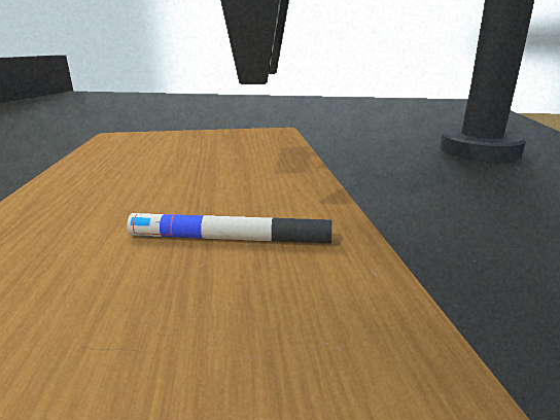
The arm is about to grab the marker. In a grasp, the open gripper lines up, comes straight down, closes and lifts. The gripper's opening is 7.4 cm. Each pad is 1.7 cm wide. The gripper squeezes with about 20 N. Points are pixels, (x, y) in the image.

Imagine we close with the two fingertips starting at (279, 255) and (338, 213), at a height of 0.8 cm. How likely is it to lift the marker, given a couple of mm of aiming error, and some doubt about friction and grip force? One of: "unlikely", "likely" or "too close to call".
too close to call
